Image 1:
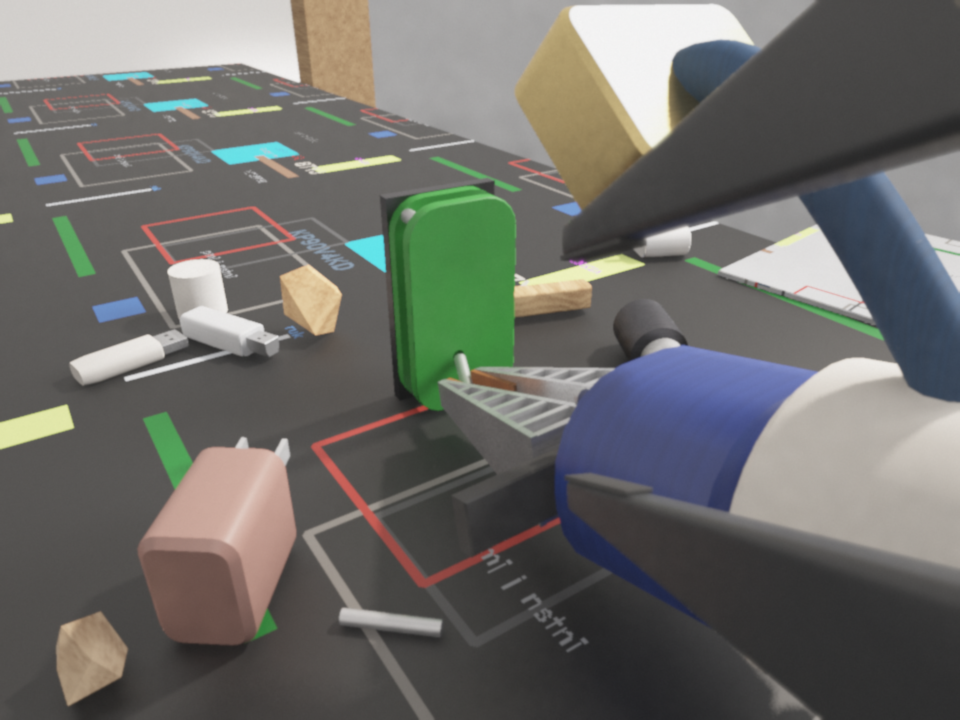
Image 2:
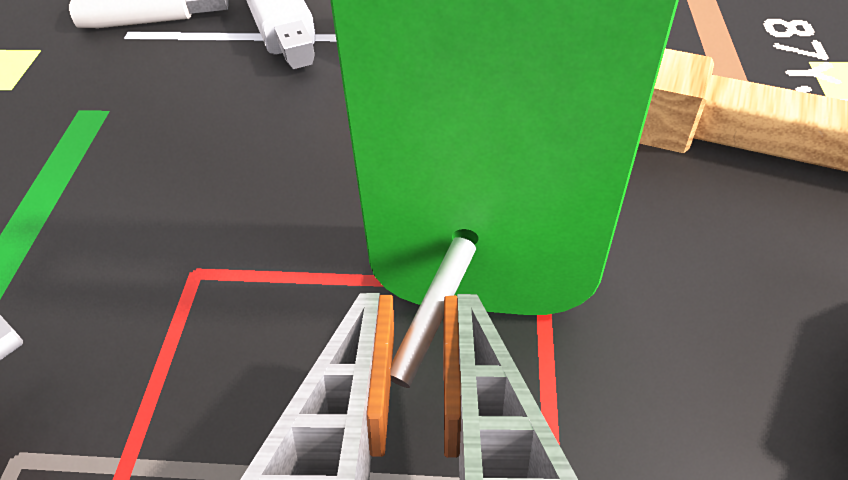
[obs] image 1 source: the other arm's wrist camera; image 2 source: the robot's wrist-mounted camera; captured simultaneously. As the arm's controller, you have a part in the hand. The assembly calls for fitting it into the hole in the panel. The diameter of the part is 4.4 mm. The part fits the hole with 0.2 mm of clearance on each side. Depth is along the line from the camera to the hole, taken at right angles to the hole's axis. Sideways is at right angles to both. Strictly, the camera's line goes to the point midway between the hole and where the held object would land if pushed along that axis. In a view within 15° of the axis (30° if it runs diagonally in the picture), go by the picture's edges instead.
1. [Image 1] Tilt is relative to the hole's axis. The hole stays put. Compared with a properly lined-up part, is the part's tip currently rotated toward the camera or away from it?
The tip is rotated 3° away from the camera.
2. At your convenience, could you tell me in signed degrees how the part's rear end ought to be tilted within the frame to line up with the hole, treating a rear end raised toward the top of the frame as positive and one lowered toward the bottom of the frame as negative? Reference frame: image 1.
+22°
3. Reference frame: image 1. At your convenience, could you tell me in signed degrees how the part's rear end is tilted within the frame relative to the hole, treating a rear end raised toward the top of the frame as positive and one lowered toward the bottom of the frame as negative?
-22°
